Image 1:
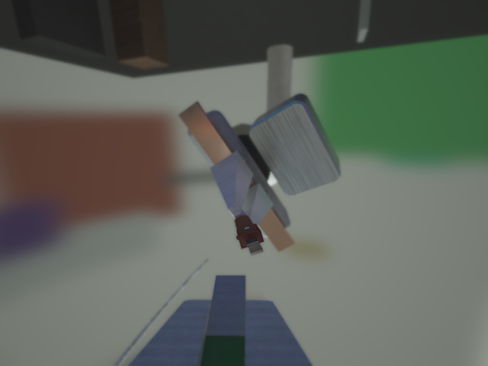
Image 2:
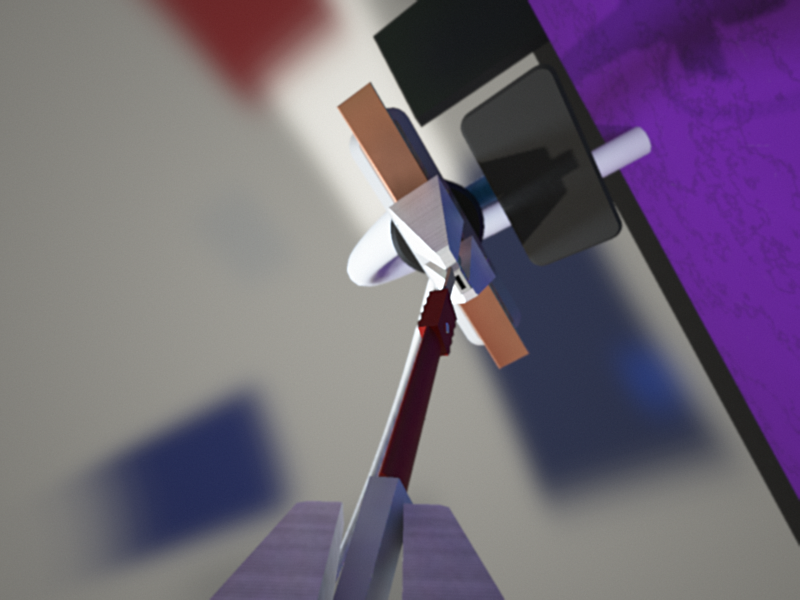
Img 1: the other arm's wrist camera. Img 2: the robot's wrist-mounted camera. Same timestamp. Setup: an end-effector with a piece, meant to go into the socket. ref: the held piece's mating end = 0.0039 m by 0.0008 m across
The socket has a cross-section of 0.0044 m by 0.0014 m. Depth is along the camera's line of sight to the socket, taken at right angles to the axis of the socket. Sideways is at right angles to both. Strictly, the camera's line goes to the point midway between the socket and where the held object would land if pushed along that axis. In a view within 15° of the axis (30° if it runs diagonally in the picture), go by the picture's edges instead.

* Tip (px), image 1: (257, 252)
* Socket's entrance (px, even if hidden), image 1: (231, 280)
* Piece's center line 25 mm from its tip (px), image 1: (247, 232)
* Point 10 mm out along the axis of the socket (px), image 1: (233, 253)
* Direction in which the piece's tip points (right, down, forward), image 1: [0.09, 0.02, -1.00]
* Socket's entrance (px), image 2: (460, 282)
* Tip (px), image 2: (452, 272)
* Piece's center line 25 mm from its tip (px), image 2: (434, 337)
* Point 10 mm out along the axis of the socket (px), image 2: (465, 293)
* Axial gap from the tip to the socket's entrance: 11 mm
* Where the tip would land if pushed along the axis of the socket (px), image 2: (448, 262)
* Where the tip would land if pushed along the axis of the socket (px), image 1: (259, 280)
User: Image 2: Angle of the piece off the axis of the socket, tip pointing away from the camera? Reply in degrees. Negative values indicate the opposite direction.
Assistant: -9
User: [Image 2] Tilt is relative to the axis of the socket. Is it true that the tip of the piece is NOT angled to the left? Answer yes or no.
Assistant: yes
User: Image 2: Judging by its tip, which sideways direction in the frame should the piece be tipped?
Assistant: Left
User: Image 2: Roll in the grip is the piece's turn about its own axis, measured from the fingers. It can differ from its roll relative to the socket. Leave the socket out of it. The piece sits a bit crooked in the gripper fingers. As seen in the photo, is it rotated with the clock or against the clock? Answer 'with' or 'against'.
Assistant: against
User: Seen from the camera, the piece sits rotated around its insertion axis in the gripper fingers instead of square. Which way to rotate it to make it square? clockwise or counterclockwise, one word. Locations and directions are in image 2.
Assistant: clockwise
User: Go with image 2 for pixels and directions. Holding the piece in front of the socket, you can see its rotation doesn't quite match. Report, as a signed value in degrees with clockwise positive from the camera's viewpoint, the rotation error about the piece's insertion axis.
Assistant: +16 degrees
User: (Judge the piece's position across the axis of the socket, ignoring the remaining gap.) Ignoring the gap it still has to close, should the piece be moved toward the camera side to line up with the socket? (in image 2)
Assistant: No
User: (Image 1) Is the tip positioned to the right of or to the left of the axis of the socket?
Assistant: Right
